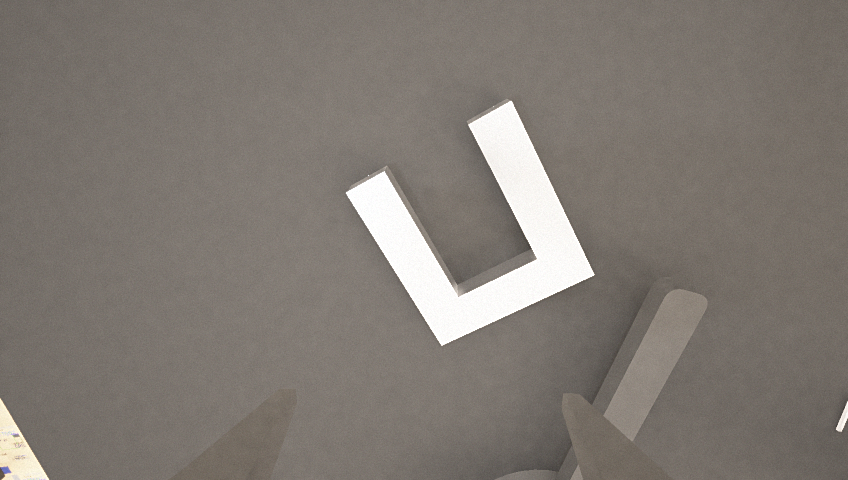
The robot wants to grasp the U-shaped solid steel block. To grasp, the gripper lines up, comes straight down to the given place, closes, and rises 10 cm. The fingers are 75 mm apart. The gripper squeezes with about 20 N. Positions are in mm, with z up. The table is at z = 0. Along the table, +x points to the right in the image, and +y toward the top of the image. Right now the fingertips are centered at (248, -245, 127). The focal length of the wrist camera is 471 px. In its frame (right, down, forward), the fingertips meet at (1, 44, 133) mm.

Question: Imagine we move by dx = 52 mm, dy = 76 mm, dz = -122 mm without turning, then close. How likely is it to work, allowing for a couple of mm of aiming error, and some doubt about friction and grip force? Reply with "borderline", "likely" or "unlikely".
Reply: unlikely

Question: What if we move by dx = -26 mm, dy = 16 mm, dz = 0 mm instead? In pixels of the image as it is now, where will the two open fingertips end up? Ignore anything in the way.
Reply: (195, 346) and (470, 350)

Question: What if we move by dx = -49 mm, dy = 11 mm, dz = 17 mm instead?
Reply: (71, 399) and (378, 404)

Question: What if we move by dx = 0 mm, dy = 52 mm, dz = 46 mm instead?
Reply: (178, 310) and (675, 317)

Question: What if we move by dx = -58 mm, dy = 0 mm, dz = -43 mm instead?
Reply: (173, 317) and (374, 320)
